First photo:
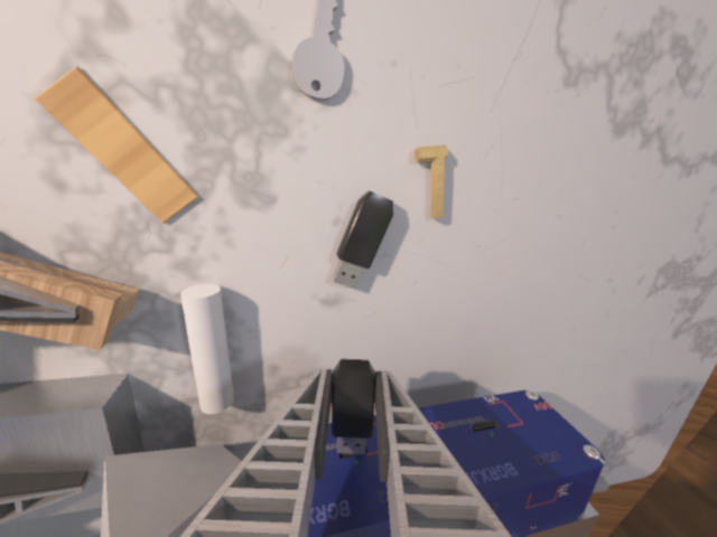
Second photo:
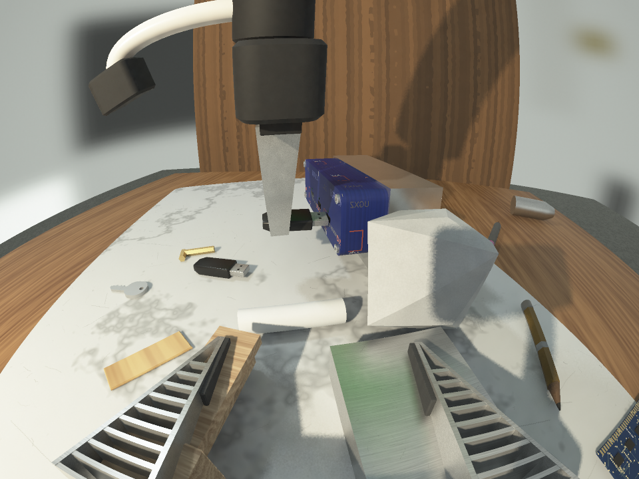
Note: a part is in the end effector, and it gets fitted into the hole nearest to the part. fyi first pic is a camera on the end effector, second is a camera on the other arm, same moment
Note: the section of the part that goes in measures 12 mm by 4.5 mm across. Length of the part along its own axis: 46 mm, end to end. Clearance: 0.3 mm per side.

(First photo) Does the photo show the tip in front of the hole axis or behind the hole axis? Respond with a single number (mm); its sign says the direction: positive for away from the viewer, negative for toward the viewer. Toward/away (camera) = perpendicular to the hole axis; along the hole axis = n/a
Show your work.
The first photo: tip at [351, 449], hole at [352, 450]
The second photo: tip at [326, 218], hole at [328, 218]
Let g be the gap along the axis, d the offset away from the first photo's camera, and s the offset to the right in the first photo
s ≈ -0.7 mm
In the first photo it looks 0.6 mm out along the axis: 0.61 g + 0.79 d = 0.6
In the second photo it looks 1.0 mm out along the axis: 0.98 g + 0.12 d + 0.18 s = 1.0
Solving: g = 1.2 mm, d = -0.1 mm
Final answer: -0.1

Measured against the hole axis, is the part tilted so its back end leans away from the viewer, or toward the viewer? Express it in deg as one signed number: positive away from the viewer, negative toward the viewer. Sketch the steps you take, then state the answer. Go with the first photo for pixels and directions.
If it were straight, the part would be seen about 38° from end-on
It's seen about 36° from end-on
Its back end leans 38 - 36 = 2° toward the viewer, so its tip points away from the viewer
Final answer: -2

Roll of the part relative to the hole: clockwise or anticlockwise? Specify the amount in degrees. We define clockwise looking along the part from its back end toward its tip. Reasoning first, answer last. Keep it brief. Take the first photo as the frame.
Across its tip, its midline runs from [337, 448] to [364, 449]
Matched to the hole, that would run from [337, 451] to [364, 446]
So it's rolled about 14° clockwise
Final answer: clockwise, 14°
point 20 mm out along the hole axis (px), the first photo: [353, 415]
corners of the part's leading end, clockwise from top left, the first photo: [337, 443], [364, 444], [364, 454], [337, 453]
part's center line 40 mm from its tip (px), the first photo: [354, 377]
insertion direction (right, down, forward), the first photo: [-0.02, 0.95, 0.32]
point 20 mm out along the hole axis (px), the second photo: [301, 220]
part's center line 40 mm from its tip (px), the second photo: [271, 221]
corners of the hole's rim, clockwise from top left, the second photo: [326, 211], [330, 217], [330, 224], [326, 218]
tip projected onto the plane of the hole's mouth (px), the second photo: [328, 218]
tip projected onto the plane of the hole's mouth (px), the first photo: [351, 451]
